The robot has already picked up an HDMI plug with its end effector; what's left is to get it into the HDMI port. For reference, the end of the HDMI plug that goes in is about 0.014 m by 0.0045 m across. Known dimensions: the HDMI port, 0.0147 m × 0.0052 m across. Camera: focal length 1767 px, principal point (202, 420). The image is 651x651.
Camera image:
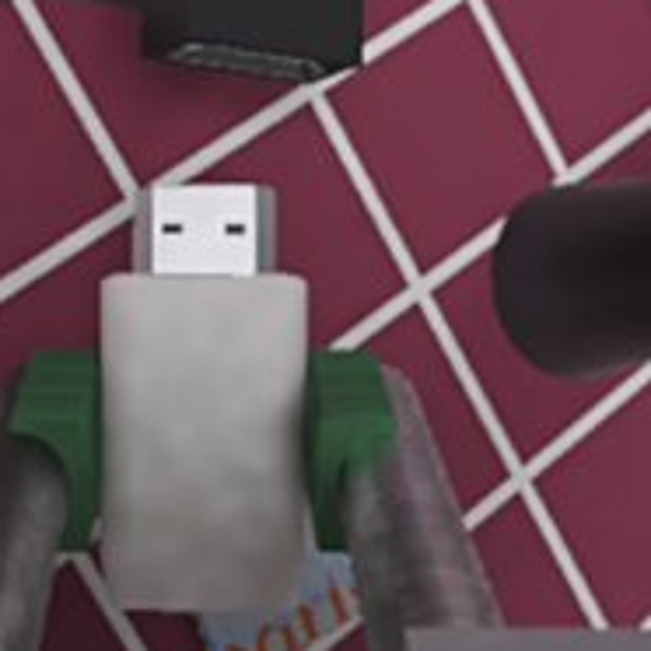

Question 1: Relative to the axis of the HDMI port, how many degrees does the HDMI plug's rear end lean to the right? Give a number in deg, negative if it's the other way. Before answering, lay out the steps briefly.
Tip at (204, 188)
30 mm back along its center line: (202, 488)
If it were straight, that would be at (196, 488)
The difference has a component of 6.1 px to the right
At about 10.06 px/mm, that's 6.1 / 10.06 = 0.6 mm
Its rear end leans asin(0.6 / 30) = 1° that way, so its tip points to the left
So: 1

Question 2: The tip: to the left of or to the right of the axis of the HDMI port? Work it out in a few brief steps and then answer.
Tip at (204, 188), HDMI port at (251, 61)
Gap along the axis ≈ 11.5 mm
Pushed straight in, it lands at (207, 75)
Its miss has a component of 44.3 px to the left
Scale that way ≈ 10.13 px/mm
Offset = 44.3 / 10.13 = 4.4 mm
So: Left

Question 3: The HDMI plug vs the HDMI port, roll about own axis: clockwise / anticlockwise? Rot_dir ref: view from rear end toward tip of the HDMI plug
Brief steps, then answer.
Across its tip, its midline runs from (134, 188) to (274, 189)
Matched to the HDMI port, that would run from (141, 183) to (264, 193)
So it's rolled about 28° anticlockwise
So: Anticlockwise

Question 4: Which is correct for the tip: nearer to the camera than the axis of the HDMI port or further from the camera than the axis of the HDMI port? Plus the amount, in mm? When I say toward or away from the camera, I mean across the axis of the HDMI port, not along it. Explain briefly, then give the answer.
Tip at (204, 188), HDMI port at (251, 61)
Gap along the axis ≈ 11.5 mm
Pushed straight in, it lands at (207, 75)
Its miss has a component of 14.8 px further from the camera
Scale that way ≈ 2.57 px/mm
Offset = 14.8 / 2.57 = 5.8 mm
So: Further, 5.8 mm
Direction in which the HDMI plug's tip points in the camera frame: [0.01, -1.00, 0.02]
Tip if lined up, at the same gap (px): (248, 178)
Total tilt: 2°
